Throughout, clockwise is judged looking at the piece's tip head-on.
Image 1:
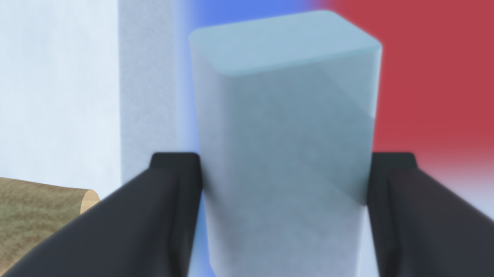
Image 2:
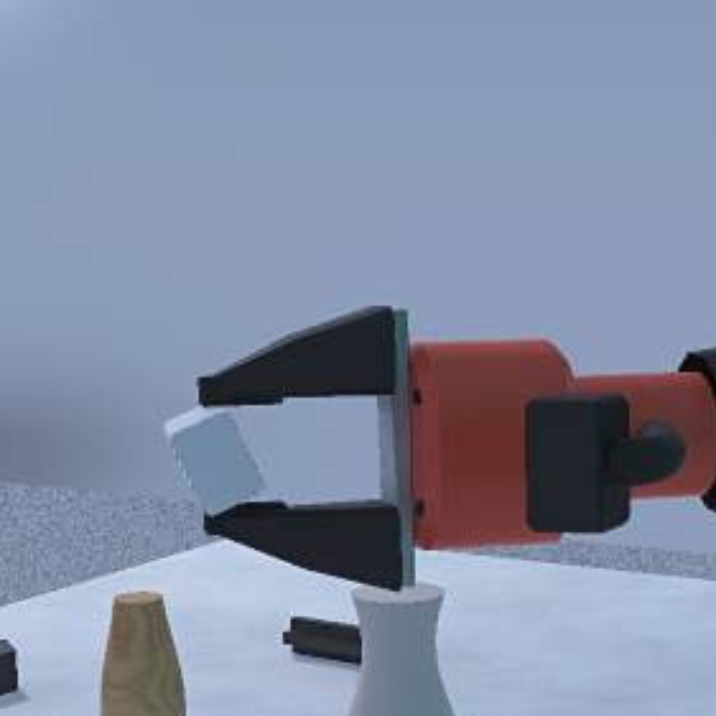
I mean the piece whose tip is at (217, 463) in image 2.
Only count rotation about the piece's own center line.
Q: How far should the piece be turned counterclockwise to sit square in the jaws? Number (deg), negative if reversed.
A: -24
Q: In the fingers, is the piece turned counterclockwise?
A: Yes
